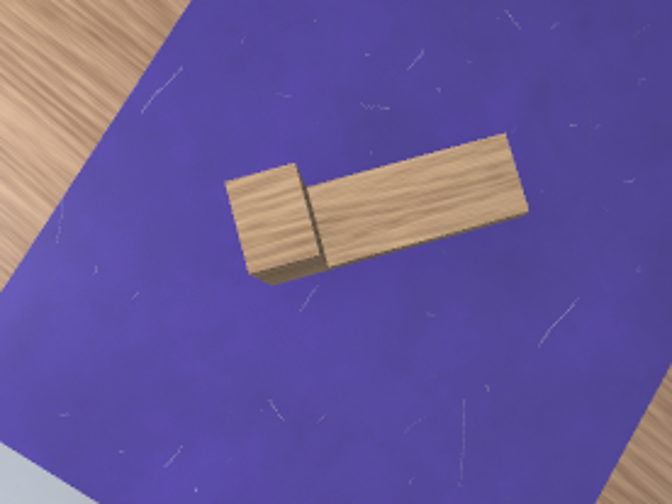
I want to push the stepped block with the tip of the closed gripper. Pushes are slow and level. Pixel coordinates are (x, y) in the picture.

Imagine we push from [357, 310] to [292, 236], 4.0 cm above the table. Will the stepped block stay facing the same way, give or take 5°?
No
